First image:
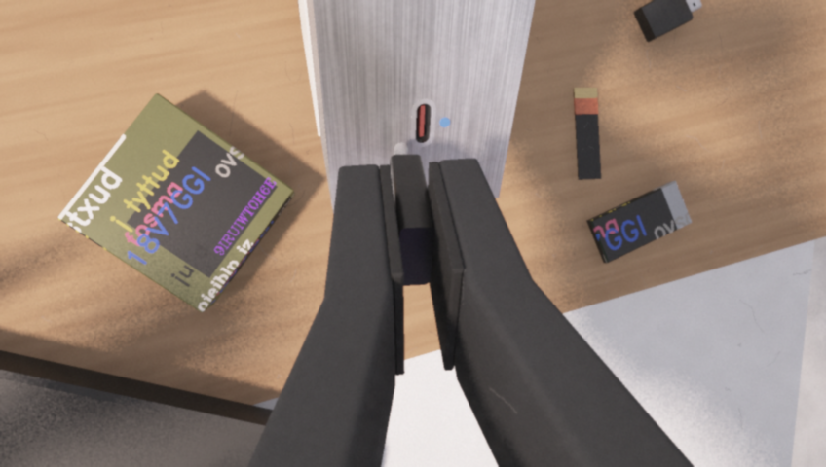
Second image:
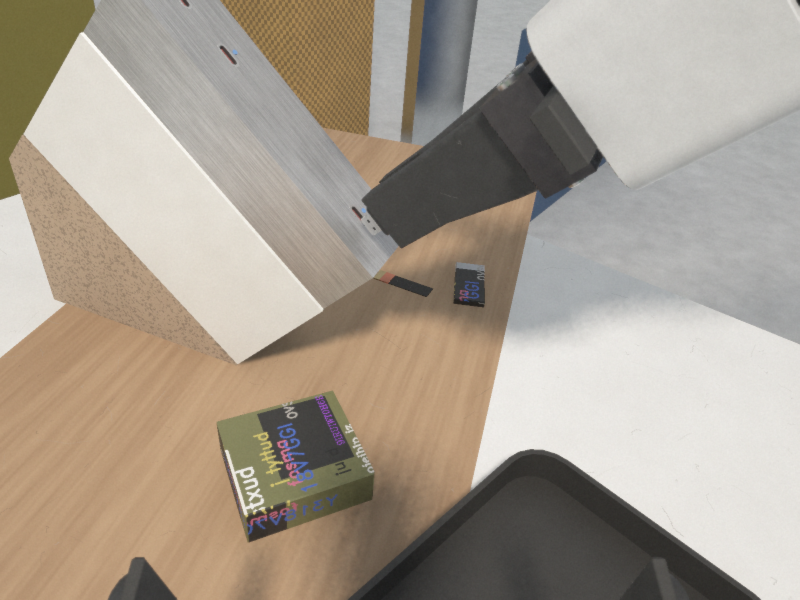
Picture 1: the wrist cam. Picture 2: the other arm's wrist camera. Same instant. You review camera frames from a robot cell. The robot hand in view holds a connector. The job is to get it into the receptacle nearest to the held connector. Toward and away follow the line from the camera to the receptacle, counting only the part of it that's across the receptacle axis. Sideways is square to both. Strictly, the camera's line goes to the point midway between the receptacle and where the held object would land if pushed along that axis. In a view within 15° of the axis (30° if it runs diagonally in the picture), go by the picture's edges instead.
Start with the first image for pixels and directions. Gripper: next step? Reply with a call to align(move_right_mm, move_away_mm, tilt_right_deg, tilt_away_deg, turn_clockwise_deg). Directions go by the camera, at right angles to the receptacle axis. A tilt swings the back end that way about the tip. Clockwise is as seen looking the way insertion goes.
align(6.5, -3.4, 6, 1, -1)
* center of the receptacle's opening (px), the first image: (423, 123)
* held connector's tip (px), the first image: (400, 160)
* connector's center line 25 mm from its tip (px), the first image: (415, 255)
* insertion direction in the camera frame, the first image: [-0.21, -0.67, 0.71]
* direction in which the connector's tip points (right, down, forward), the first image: [-0.10, -0.69, 0.72]
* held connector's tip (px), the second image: (367, 226)
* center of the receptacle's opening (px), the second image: (358, 215)
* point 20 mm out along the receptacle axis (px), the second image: (392, 190)
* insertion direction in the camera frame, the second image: [-0.68, 0.39, 0.62]
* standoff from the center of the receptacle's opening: 3.5 mm
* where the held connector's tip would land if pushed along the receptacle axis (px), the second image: (362, 231)
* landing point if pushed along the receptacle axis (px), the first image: (396, 149)
